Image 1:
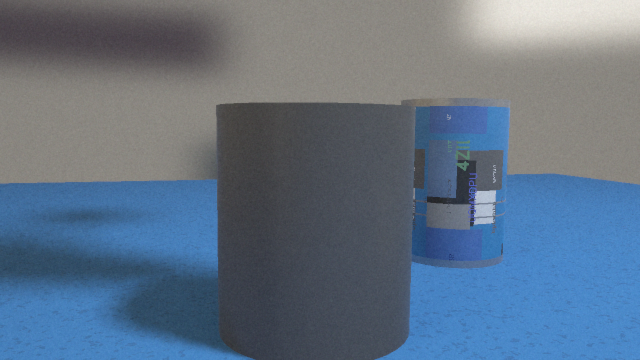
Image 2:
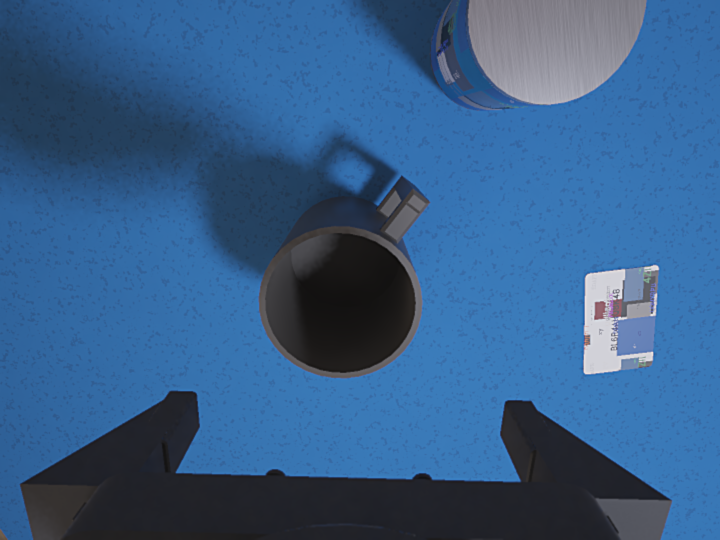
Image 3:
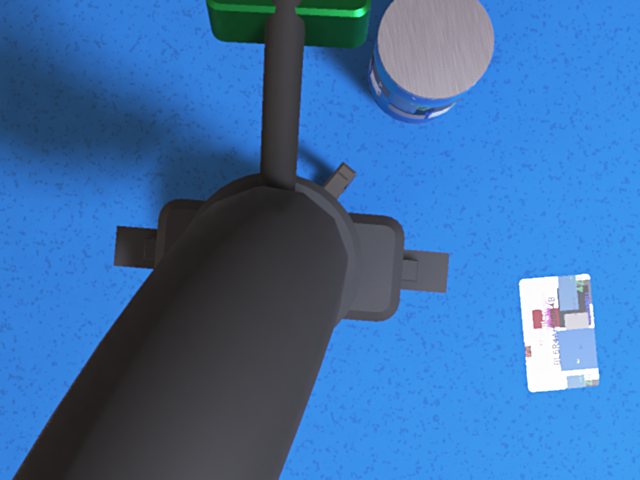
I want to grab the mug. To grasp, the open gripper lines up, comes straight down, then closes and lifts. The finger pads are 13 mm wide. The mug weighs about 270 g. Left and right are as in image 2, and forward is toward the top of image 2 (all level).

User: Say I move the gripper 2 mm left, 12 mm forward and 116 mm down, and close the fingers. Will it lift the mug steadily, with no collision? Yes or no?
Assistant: Yes
